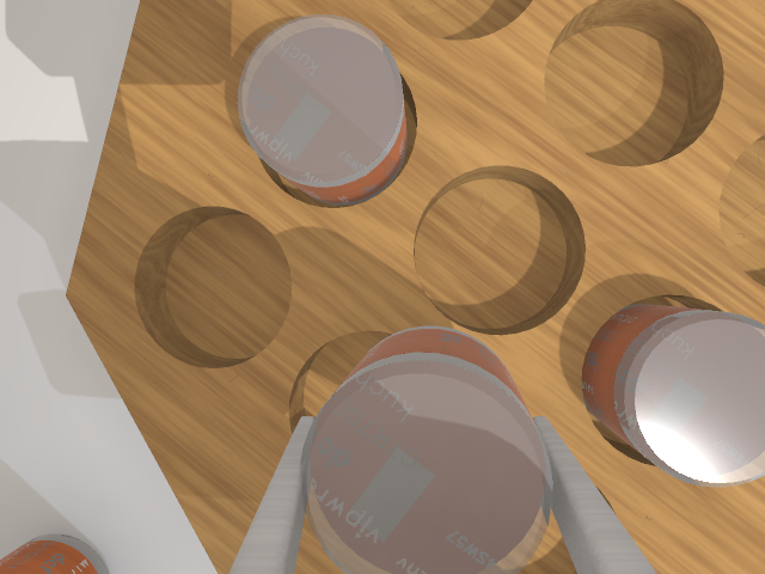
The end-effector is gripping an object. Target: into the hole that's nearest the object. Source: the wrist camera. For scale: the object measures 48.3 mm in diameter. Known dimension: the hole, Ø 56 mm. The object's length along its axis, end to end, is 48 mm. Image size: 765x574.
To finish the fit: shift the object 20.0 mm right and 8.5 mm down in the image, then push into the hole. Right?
Not yet. That move goes the wrong way. Tilt the object's back end 3° right and 3° up in the image, pivoting on its leading end. Move the object 20.0 mm left and 8.5 mm down in the image. Then push it straight in.
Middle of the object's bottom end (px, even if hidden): [431, 409]
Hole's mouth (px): [370, 413]
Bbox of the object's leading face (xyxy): [354, 332, 511, 486]
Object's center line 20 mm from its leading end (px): [428, 435]
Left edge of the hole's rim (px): [289, 411]
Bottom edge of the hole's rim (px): [370, 495]
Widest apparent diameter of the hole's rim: 167 px
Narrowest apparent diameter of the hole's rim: 162 px
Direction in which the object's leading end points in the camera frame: [0.13, -0.07, 0.99]
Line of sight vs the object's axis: 18°
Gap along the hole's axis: 26.7 mm
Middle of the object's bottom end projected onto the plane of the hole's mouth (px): [429, 389]
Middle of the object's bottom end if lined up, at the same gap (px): [361, 438]
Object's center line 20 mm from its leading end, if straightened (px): [433, 430]
